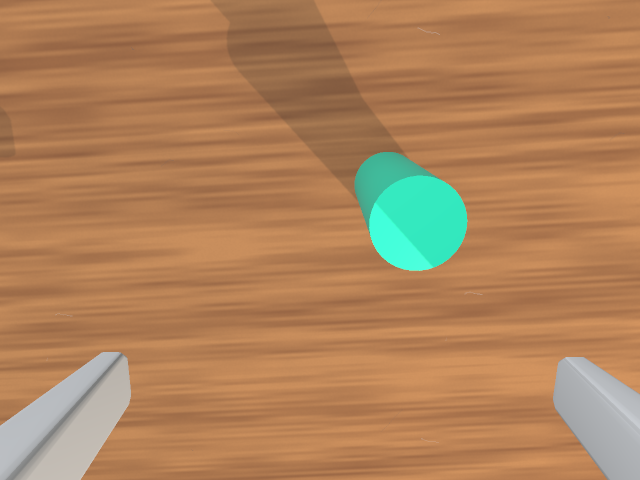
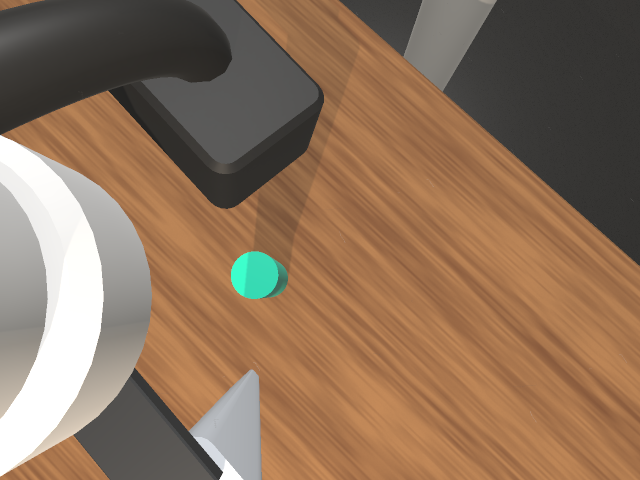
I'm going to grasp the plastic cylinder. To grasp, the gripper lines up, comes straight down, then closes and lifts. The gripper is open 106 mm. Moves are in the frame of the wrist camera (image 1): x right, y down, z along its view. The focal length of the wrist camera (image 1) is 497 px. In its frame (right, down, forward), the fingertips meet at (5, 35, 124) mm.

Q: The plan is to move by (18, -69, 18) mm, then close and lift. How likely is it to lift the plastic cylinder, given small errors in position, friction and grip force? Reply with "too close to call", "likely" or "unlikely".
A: unlikely

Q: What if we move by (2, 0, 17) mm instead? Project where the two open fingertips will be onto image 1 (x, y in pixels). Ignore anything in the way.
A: (157, 360) and (532, 364)

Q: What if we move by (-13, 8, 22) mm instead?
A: (114, 383) and (476, 387)

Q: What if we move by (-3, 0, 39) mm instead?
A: (166, 343) and (489, 347)
